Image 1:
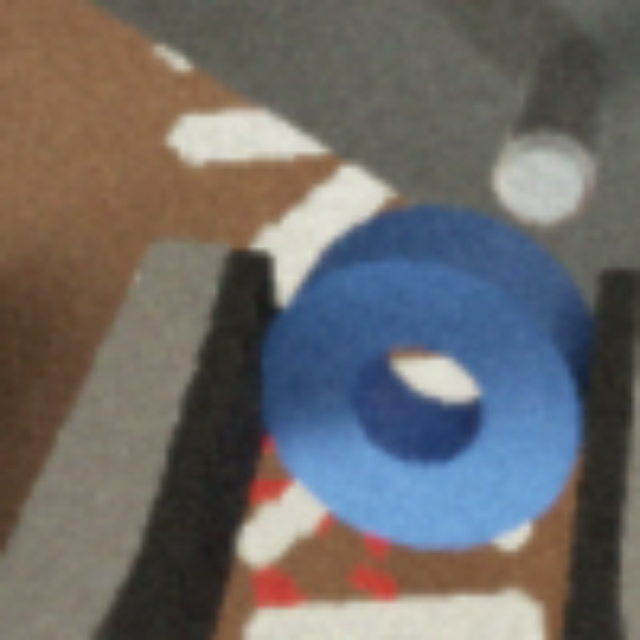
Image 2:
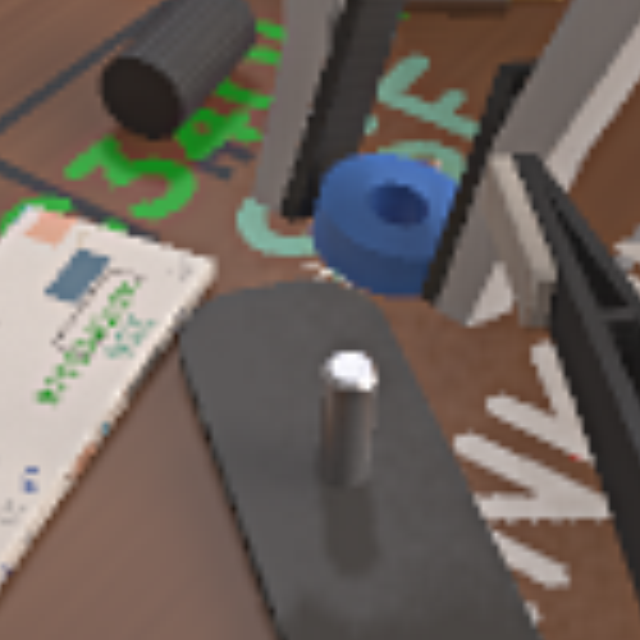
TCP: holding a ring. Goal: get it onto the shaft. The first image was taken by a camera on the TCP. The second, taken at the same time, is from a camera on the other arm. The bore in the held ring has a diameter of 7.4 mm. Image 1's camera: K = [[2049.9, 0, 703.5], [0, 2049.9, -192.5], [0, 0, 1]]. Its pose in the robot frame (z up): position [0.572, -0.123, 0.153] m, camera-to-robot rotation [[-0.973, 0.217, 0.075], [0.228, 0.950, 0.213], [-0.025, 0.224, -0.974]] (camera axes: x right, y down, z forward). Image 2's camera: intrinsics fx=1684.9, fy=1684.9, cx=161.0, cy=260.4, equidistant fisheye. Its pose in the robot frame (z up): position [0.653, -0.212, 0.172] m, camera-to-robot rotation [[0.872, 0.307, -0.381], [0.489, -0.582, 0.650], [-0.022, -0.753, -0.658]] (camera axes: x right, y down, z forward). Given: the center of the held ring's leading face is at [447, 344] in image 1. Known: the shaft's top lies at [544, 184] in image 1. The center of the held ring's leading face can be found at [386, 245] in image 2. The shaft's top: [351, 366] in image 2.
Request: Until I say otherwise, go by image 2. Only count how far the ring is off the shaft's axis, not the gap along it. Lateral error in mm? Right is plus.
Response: 3 mm
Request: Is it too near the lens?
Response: Yes
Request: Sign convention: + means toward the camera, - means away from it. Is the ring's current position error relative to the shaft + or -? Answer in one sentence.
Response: The error is +.
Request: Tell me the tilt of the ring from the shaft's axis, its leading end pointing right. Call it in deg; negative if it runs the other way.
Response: -9
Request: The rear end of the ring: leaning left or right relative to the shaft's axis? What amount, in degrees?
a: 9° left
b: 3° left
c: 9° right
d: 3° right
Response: c
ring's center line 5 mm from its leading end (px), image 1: [423, 394]
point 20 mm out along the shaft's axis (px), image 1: [509, 323]
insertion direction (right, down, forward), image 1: [0.02, -0.22, 0.97]
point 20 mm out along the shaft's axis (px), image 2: [360, 245]
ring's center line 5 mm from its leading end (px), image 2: [396, 212]
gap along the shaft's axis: 22 mm
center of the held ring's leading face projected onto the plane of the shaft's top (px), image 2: [375, 376]
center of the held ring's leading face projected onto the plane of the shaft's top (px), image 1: [494, 191]
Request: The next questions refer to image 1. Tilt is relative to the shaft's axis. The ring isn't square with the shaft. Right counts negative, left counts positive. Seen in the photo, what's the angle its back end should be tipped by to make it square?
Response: -6°
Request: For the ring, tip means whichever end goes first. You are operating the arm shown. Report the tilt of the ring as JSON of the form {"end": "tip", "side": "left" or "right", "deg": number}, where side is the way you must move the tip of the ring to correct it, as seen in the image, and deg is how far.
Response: {"end": "tip", "side": "left", "deg": 6}
